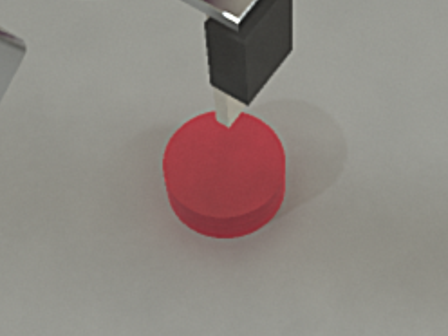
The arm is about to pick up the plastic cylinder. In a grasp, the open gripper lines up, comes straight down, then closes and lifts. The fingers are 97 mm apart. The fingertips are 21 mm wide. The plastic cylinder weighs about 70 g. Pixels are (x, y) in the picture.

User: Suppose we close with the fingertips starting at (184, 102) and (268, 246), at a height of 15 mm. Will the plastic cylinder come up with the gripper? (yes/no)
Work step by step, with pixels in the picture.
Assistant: Way in: clear.
The fingers overlap it by 10 mm from their tips.
Width at the pads: 62 mm
Once gripped, the pads press on it head-on.
Weight: about 70 g
Center of mass: (225, 173), 0 mm horizontally from the middle of where it's gripped
The pads can hold that.
Answer: yes
